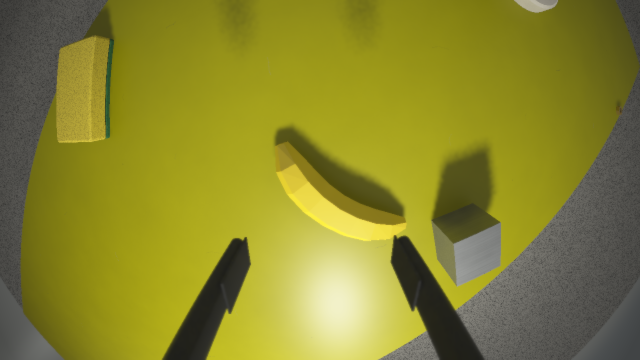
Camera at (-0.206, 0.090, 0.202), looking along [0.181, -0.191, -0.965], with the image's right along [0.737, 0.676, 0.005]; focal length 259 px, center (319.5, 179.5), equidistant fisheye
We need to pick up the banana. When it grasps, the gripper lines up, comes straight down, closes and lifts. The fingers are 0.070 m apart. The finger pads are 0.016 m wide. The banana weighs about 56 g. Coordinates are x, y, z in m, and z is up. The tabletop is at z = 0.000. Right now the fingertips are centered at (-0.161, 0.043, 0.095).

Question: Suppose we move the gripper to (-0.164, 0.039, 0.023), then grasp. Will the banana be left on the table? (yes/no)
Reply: yes
